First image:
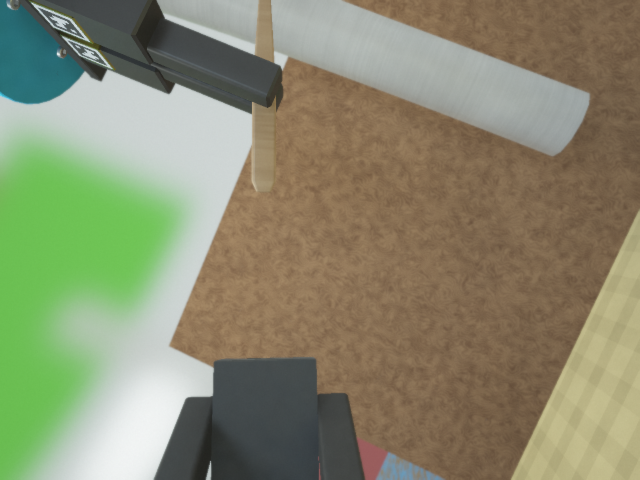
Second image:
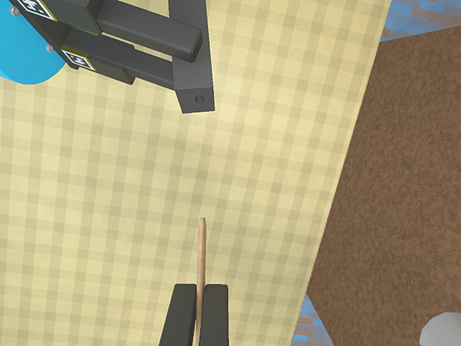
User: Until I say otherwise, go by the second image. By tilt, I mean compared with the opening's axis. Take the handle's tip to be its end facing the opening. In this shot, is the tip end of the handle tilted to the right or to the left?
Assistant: It's tilted to the right.
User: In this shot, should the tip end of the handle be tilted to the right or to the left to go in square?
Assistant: It should be tilted to the left.
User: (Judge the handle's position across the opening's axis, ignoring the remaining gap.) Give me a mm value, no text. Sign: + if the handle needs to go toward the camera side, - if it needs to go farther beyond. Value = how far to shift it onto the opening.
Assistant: 1.4
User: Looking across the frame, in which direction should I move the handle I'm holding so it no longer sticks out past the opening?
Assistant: To the right.
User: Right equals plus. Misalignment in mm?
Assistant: -3.2 mm
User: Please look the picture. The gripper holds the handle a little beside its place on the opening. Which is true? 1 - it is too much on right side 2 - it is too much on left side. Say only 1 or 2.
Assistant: 2
